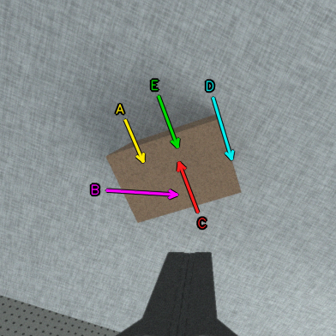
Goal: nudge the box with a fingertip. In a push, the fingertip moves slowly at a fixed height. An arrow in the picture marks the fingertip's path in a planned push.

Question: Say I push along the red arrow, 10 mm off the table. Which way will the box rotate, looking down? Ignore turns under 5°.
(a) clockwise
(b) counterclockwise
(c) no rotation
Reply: a
